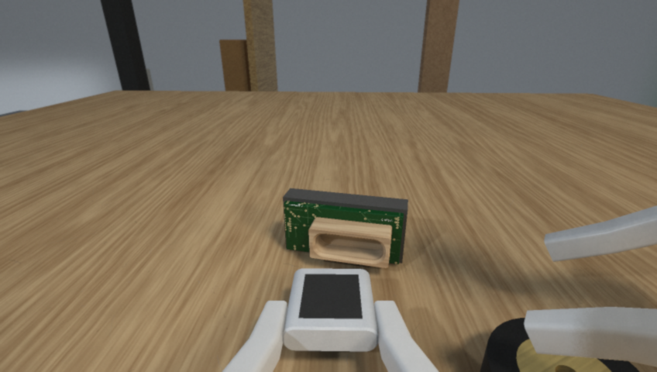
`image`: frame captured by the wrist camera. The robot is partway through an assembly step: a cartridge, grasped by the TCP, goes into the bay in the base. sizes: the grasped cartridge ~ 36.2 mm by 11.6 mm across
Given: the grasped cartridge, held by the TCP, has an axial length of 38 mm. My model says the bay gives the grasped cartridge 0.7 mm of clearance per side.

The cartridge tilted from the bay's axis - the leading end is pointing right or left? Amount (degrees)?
11° left
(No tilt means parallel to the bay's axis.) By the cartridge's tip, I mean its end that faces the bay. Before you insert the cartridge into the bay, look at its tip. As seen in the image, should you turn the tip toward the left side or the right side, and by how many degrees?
The right side, 11 degrees
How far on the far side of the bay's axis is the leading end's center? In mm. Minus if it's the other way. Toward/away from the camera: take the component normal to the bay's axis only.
2
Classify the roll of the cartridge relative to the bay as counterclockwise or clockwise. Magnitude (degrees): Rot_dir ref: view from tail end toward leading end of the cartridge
0°
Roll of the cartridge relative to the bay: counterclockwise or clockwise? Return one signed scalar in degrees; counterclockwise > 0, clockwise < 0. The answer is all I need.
0
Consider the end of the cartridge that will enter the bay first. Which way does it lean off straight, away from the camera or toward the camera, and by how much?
Away from the camera, 6°
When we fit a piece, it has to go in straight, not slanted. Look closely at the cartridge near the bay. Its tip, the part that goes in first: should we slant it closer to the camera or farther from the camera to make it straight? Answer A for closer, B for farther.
A
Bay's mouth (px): [348, 248]
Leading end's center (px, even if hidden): [331, 278]
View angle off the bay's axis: 36°
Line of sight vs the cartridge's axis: 36°
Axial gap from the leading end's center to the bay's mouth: 24 mm
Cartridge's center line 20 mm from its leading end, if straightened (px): [321, 308]
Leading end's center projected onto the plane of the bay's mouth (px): [341, 249]
